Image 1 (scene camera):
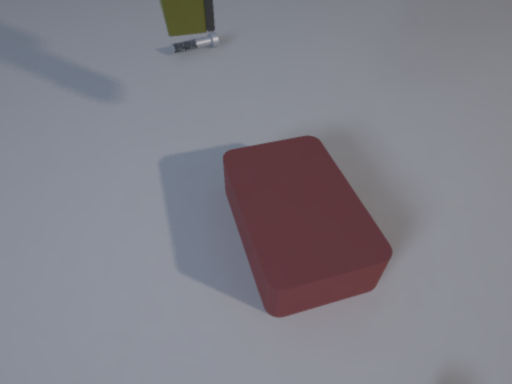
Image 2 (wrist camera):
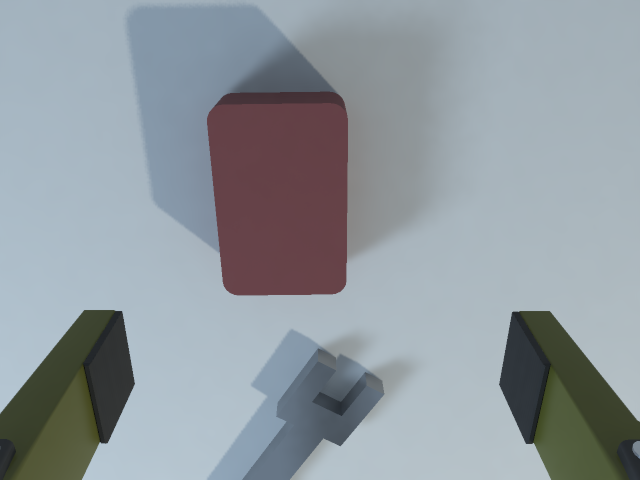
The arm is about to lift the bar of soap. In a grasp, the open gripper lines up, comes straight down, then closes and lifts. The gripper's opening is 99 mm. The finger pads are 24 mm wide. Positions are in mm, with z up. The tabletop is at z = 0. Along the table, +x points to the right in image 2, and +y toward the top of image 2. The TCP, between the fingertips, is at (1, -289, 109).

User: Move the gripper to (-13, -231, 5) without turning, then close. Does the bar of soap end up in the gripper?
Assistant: No

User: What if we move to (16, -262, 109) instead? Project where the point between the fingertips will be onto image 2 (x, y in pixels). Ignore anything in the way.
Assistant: (380, 256)

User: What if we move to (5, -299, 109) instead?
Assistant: (331, 378)

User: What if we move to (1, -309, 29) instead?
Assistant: (317, 272)

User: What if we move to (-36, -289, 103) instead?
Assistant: (181, 337)
